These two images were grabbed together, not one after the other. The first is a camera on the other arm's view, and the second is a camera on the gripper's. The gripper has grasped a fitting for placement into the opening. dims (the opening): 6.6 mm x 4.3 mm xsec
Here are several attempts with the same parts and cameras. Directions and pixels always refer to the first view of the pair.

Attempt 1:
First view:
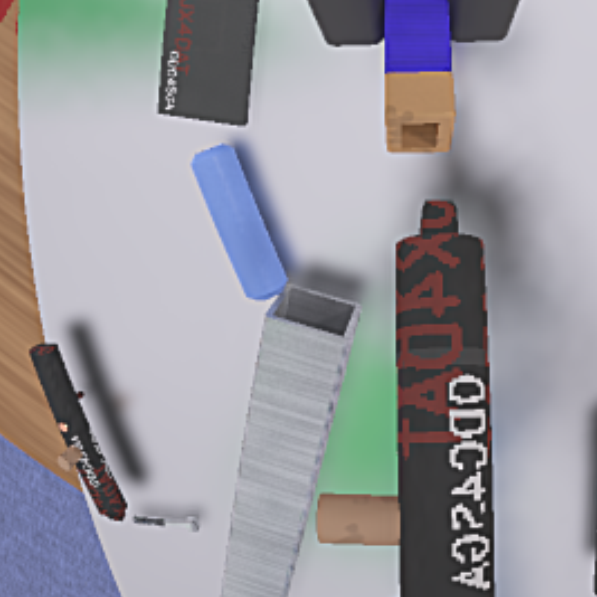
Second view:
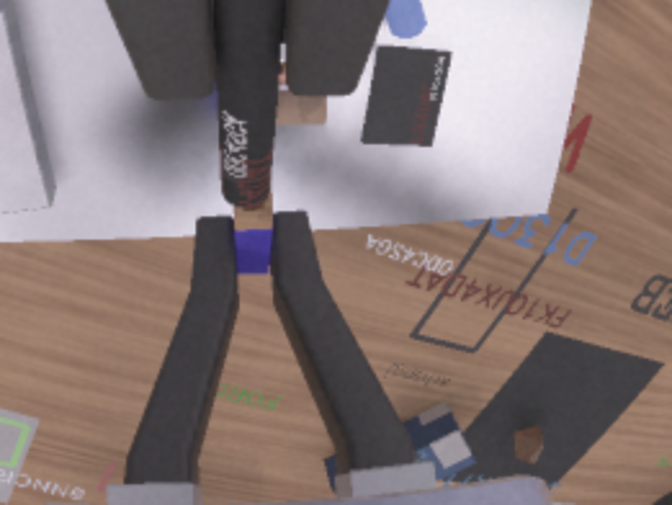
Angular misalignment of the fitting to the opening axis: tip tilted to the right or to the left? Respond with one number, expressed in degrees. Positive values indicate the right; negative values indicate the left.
1

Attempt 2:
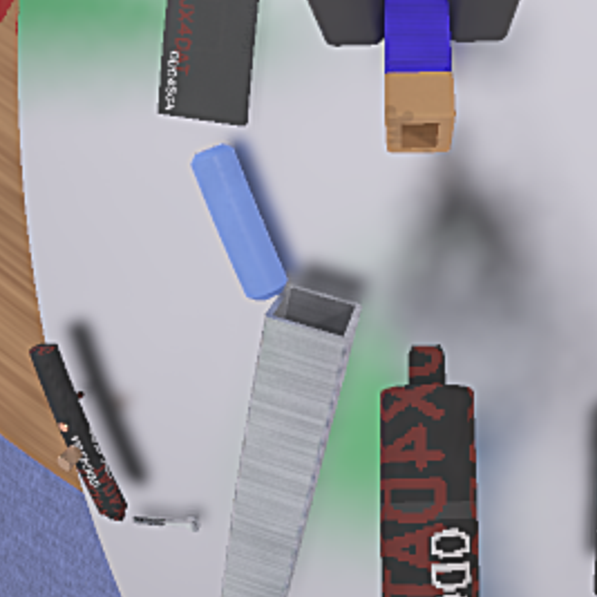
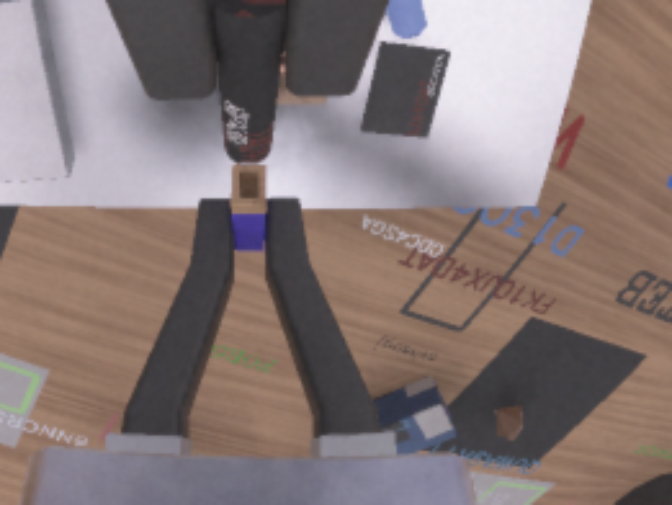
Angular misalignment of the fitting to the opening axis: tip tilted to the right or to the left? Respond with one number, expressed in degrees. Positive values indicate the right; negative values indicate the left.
1

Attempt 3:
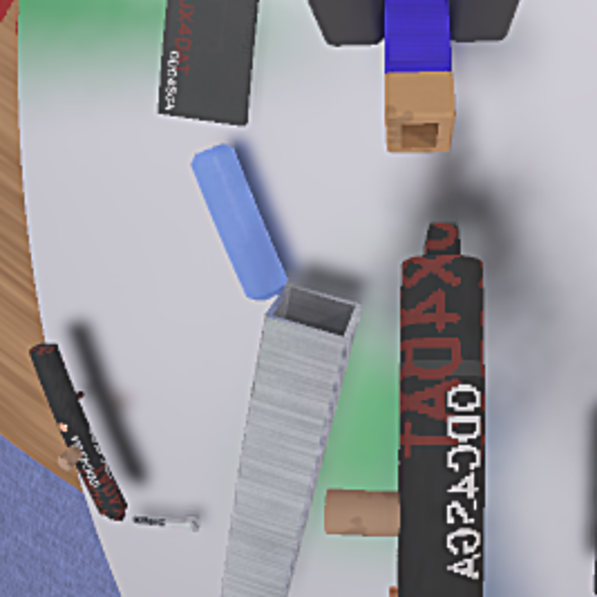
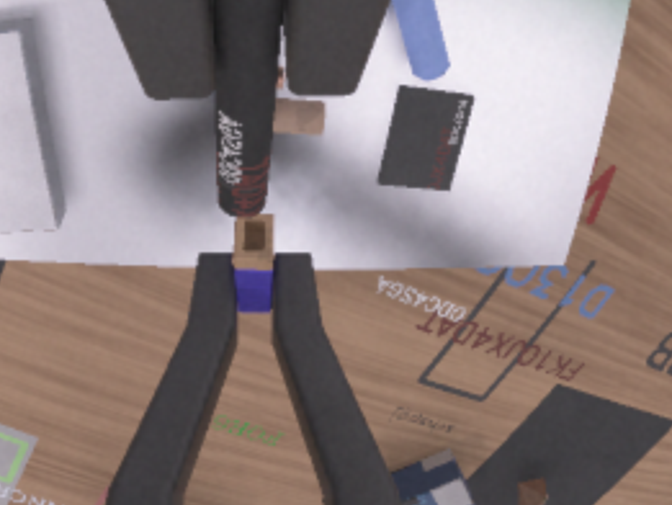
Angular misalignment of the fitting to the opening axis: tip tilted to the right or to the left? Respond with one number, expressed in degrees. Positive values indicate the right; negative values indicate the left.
2
